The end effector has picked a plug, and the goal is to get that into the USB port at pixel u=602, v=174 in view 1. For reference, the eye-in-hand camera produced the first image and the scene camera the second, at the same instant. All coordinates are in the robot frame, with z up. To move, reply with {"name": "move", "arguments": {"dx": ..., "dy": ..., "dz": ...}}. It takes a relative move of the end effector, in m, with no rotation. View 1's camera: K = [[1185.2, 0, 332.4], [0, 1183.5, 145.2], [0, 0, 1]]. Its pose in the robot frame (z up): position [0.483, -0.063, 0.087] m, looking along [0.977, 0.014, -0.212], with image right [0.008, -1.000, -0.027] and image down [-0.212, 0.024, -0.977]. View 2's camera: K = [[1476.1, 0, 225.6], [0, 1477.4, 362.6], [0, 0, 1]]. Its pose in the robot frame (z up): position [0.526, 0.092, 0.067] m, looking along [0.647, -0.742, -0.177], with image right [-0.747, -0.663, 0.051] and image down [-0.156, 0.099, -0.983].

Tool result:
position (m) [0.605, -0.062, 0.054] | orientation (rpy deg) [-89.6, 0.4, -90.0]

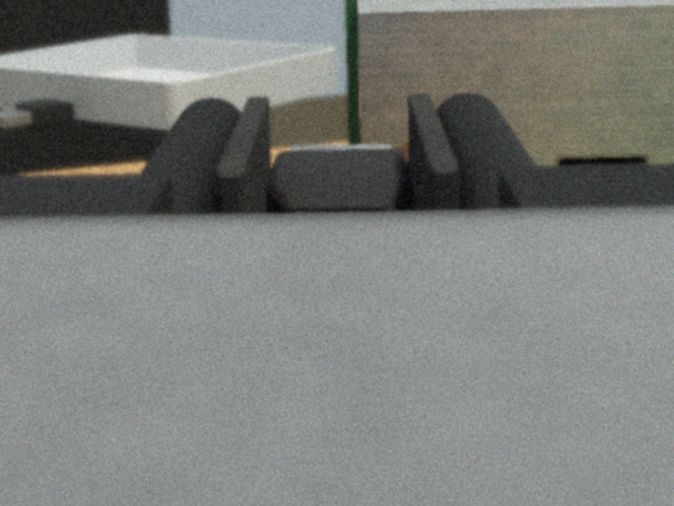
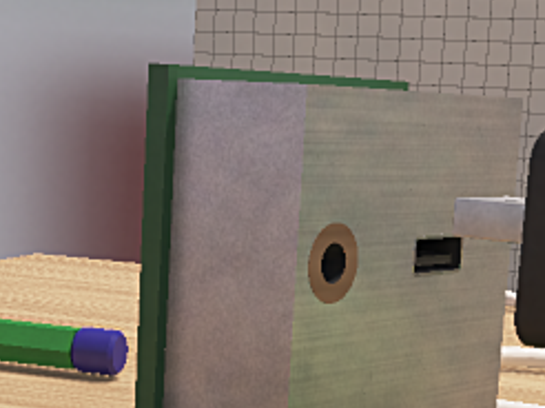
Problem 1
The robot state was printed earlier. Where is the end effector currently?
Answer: [0.605, -0.062, 0.054]
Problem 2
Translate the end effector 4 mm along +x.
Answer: {"name": "move", "arguments": {"dx": 0.004, "dy": 0.000, "dz": 0.000}}
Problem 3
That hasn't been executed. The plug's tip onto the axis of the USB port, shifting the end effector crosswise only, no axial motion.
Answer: {"name": "move", "arguments": {"dx": 0.000, "dy": -0.038, "dz": -0.010}}
